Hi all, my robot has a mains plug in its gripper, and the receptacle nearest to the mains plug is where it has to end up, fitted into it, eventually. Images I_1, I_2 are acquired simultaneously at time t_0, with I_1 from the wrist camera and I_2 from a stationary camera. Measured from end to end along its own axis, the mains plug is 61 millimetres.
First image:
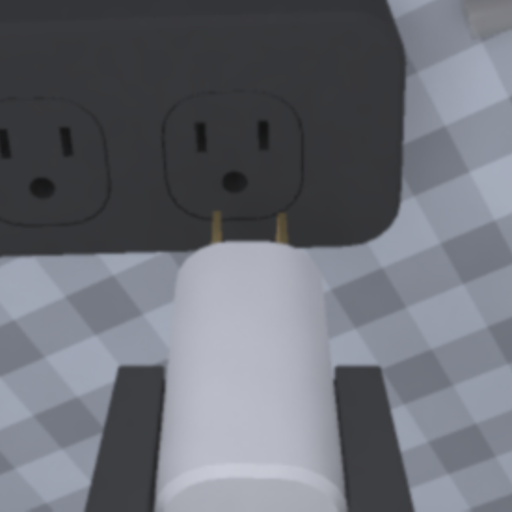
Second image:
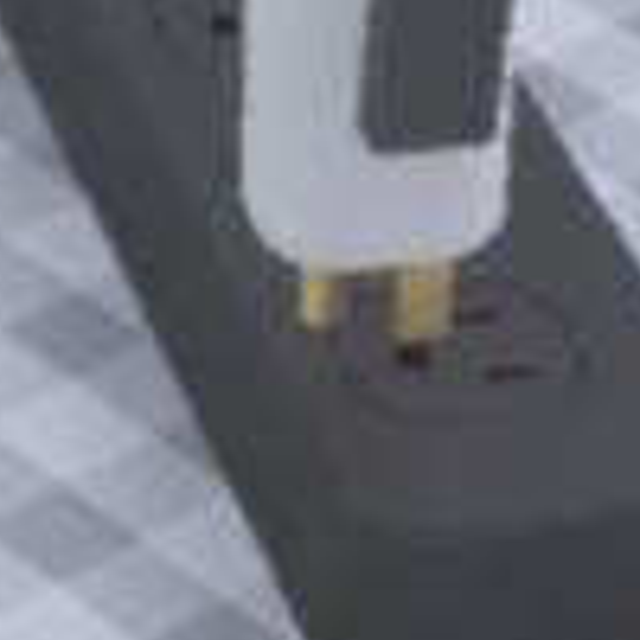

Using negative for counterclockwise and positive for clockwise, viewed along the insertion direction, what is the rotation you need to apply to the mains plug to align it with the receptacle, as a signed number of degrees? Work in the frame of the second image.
-4°
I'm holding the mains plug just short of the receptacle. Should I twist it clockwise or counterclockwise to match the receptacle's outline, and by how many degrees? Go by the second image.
Counterclockwise, 4 degrees.
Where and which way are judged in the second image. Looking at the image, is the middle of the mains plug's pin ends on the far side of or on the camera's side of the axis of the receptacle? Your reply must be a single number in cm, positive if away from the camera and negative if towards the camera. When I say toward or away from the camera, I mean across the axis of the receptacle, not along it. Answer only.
-0.76
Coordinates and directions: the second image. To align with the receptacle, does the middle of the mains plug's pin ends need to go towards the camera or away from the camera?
Away
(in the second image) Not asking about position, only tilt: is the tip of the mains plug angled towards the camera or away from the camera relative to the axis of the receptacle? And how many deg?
1 degree away
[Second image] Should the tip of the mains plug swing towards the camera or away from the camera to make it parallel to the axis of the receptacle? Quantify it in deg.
1 degree towards
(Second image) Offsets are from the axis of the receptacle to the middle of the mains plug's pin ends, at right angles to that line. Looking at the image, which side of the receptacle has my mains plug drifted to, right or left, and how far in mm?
Left, 11.6 mm
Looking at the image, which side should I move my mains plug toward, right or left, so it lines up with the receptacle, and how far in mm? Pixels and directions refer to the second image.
Right, 11.6 mm
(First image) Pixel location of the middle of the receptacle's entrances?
x=233, y=158
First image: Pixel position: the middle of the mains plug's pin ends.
x=248, y=244
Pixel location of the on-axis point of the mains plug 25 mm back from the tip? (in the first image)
x=248, y=341
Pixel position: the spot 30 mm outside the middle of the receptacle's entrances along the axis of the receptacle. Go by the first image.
x=230, y=253
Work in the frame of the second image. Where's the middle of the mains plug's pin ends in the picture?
x=367, y=311
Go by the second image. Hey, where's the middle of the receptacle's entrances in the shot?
x=456, y=351
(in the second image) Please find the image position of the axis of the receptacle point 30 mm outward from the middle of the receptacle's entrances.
x=476, y=155
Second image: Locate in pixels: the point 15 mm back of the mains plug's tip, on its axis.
x=371, y=213
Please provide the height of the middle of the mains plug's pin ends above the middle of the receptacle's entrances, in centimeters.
1.03
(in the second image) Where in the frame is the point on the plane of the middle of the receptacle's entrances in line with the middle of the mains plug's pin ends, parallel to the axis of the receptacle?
x=361, y=377
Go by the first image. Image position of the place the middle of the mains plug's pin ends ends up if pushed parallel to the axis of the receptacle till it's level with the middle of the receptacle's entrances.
x=248, y=212
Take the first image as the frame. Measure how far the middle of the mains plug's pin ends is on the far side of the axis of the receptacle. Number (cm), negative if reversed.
+1.34
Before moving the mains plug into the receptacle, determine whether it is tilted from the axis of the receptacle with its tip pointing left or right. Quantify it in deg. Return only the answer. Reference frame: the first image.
0 degrees
